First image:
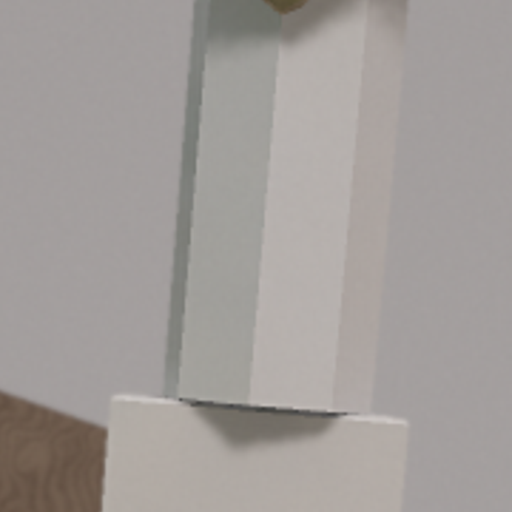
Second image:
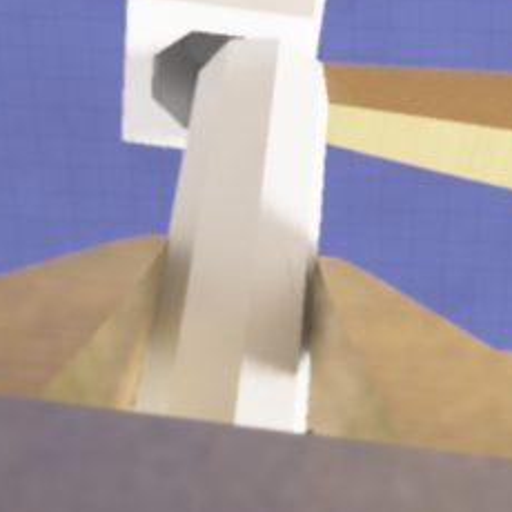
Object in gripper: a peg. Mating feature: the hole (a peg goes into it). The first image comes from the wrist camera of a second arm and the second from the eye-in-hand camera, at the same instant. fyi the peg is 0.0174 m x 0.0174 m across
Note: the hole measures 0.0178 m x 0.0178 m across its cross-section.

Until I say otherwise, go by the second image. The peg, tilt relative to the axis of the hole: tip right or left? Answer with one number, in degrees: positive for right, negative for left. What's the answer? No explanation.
0
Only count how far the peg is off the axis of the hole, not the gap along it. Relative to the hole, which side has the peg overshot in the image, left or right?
Right
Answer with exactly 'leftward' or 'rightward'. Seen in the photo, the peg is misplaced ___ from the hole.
rightward
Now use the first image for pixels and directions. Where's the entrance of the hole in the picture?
[260, 405]
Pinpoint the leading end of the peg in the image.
[265, 405]
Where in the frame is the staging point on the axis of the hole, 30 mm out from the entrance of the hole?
[288, 79]
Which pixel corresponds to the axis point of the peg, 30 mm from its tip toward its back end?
[295, 63]
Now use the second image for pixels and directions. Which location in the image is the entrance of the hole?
[213, 84]
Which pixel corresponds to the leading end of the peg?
[263, 88]
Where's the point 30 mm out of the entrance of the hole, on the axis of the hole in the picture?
[189, 226]
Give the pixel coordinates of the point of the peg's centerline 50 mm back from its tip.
[229, 349]
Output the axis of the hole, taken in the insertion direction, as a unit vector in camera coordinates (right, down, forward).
[0.07, -0.67, 0.74]
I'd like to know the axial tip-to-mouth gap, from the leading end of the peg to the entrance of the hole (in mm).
0 mm
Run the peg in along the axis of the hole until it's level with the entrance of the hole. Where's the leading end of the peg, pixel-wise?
[263, 88]
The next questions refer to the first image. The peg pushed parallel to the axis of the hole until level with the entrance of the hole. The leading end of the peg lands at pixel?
[265, 407]
